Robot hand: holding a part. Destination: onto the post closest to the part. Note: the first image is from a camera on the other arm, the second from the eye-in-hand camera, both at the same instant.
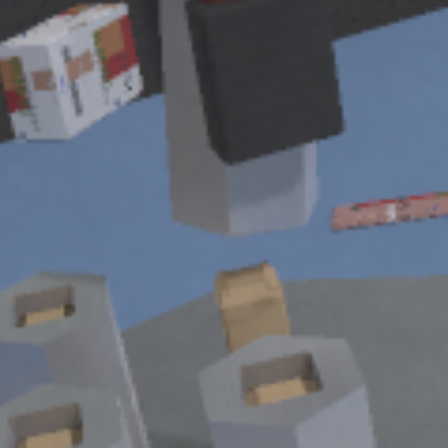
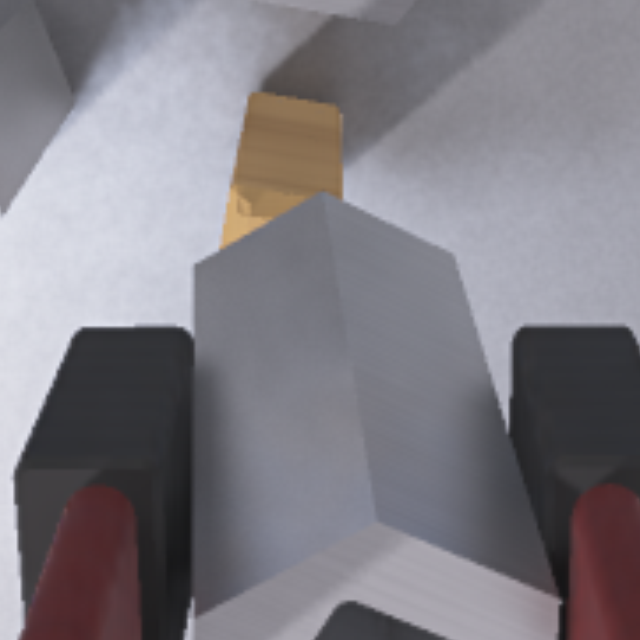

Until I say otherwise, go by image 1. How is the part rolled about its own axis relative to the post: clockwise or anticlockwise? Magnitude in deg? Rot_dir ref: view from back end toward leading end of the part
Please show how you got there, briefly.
Across its leading end, its midline runs from (181, 209) to (311, 213)
Matched to the post, that would run from (179, 216) to (311, 205)
So it's rolled about 19° clockwise
Answer: 19 degrees clockwise
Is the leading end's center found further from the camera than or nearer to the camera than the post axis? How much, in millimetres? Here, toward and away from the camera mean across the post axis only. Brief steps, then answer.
Image 1: leading end at (245, 211), post at (245, 276)
Image 2: leading end at (324, 324), post at (277, 255)
Let g be the gap along the axis, d the offset away from image 1's camera, and s the offset to the right in image 1
s ≈ 1.9 mm
In image 1 it looks 9.4 mm out along the axis: 0.88 g + 0.47 d = 9.4
In image 2 it looks 4.1 mm across the axis (right is positive): 0.99 d - 0.14 s = 4.1
Solving: g = 8.3 mm, d = 4.4 mm
Answer: 4.4 mm further
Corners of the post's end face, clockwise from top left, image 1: (216, 270), (266, 259), (275, 282), (222, 294)
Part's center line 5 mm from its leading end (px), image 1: (244, 179)
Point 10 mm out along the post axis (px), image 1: (233, 216)
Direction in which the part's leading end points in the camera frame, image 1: [0.01, 0.95, 0.31]
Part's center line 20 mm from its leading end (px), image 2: (345, 471)
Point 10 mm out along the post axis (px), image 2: (273, 296)
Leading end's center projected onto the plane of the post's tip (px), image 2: (324, 289)
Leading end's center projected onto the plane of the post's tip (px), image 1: (255, 260)
